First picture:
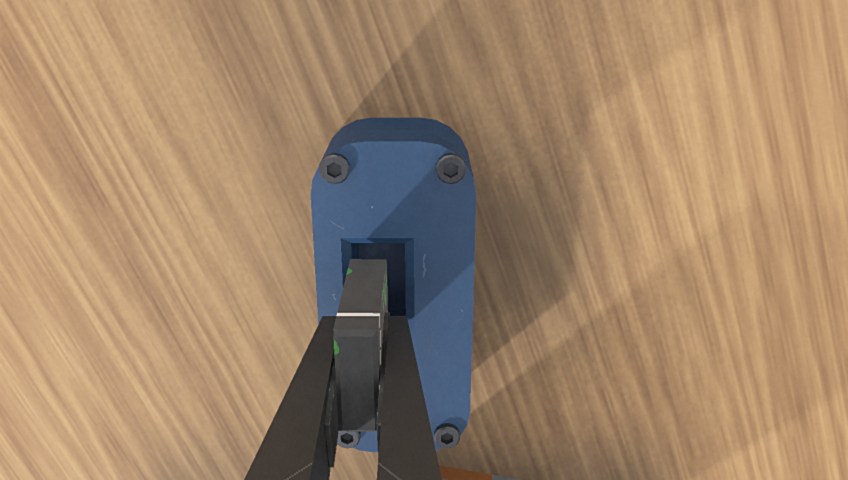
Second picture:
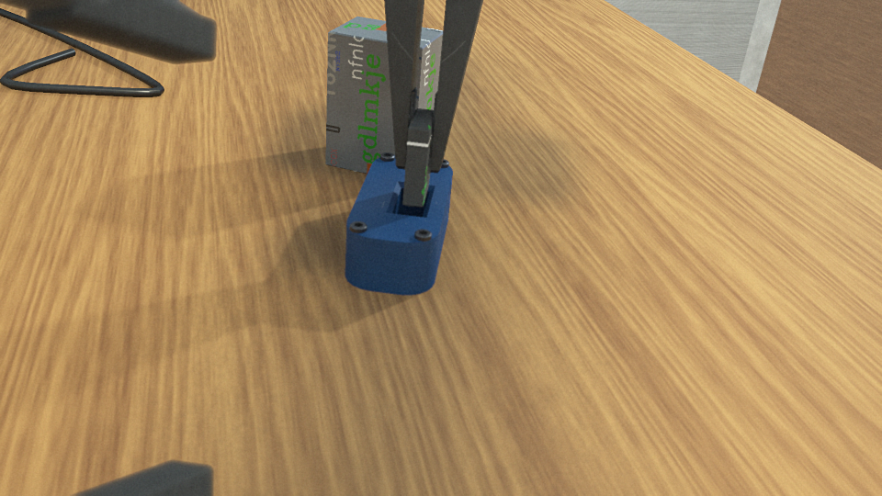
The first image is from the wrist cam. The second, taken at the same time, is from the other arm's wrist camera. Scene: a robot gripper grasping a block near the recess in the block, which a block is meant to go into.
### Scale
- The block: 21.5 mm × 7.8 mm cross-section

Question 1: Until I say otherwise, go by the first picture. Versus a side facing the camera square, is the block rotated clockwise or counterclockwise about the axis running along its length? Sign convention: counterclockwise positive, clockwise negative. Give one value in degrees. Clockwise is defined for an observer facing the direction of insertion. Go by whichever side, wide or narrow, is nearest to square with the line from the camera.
10

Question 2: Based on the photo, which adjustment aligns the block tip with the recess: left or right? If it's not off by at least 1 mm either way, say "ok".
Right

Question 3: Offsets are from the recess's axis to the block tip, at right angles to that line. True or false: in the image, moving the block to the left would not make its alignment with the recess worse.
False

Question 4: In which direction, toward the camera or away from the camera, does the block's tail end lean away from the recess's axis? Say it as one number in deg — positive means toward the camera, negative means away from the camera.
0

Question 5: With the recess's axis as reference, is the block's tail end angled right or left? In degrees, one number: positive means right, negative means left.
0
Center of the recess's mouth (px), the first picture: (378, 299)
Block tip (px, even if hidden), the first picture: (370, 302)
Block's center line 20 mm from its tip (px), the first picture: (362, 348)
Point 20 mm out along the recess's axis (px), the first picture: (373, 344)
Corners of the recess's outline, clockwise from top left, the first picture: (350, 246), (404, 246), (405, 349), (354, 349)
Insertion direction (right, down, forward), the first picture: [0.00, -0.37, 0.93]
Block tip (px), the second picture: (416, 195)
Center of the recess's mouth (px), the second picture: (411, 198)
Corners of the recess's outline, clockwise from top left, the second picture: (401, 183), (429, 187), (422, 214), (391, 211)
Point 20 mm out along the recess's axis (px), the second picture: (414, 152)
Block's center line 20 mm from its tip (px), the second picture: (420, 149)
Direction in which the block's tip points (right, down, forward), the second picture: [-0.09, 0.87, 0.49]
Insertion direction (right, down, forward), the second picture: [-0.08, 0.87, 0.49]
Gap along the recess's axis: 1.6 mm
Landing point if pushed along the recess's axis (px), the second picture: (416, 199)
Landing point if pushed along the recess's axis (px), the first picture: (370, 298)
